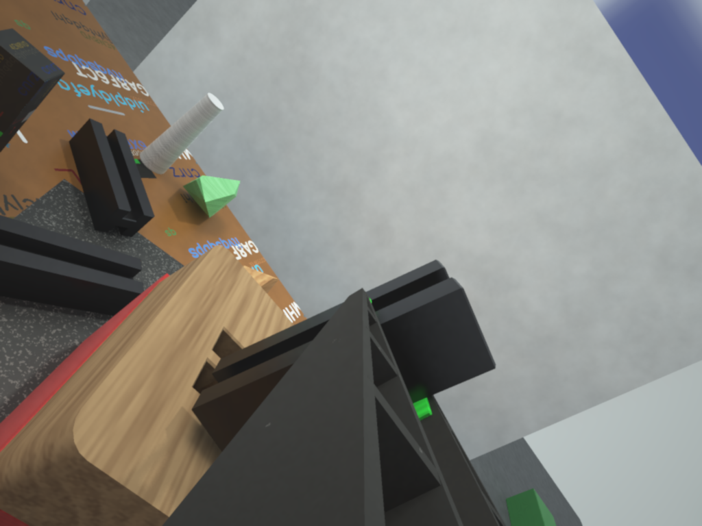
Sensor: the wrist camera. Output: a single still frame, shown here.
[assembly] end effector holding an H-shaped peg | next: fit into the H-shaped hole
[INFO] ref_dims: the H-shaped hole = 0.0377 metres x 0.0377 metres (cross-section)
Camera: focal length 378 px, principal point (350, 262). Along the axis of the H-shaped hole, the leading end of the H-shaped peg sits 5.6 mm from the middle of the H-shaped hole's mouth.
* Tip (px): (227, 414)
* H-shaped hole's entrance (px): (238, 381)
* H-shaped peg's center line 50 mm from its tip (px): (339, 364)
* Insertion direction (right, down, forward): [-0.84, 0.47, 0.27]
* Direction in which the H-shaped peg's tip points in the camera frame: [-0.90, 0.43, 0.10]
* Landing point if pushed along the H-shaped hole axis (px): (217, 419)
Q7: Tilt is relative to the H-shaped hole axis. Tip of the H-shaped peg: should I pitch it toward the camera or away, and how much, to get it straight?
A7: Away, 10°
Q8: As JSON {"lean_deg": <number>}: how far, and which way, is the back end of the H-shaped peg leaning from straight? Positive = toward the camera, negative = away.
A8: {"lean_deg": -10}
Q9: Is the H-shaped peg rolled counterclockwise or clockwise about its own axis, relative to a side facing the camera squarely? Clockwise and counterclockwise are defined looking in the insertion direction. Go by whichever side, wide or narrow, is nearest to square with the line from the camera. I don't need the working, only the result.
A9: Counterclockwise
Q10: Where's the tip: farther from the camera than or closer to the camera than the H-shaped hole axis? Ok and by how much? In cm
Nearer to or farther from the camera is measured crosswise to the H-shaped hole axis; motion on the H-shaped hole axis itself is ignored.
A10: Closer, 2.1 cm
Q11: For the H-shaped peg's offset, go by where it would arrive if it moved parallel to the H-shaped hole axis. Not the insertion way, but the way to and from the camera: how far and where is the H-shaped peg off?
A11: 21 mm too close to the camera
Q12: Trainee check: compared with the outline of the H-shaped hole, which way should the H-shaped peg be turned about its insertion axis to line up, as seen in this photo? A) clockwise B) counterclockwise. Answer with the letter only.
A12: B
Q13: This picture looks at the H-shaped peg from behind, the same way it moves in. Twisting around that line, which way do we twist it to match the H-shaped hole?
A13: Counterclockwise.
